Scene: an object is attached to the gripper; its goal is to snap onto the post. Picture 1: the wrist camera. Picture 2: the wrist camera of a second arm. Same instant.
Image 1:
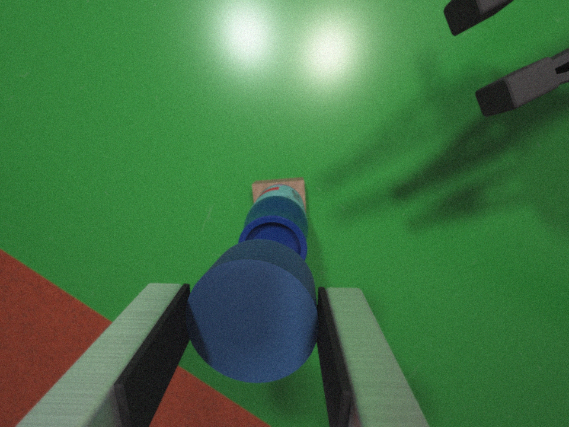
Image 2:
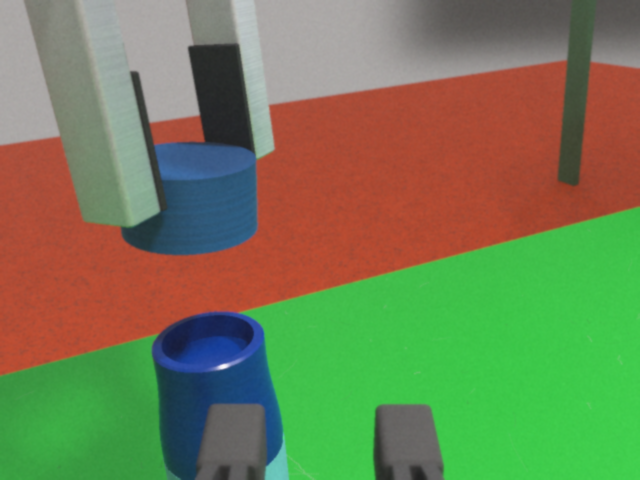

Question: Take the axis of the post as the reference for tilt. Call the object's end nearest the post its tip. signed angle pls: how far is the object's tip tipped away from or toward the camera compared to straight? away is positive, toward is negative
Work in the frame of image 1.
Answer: +3°
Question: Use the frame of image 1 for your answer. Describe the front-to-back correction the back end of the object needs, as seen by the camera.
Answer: Leaning away from the camera
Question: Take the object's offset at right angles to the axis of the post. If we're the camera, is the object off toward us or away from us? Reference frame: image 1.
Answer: away from us
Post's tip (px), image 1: [272, 249]
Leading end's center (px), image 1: [261, 290]
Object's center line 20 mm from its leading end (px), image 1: [252, 317]
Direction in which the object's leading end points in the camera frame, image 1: [0.09, -0.18, 0.98]
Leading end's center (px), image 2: [190, 228]
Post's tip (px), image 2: [208, 338]
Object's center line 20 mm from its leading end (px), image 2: [187, 169]
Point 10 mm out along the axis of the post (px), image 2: [204, 313]
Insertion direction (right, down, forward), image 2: [0.06, 0.92, 0.39]
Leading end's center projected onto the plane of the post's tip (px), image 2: [207, 335]
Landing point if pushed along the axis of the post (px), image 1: [269, 252]
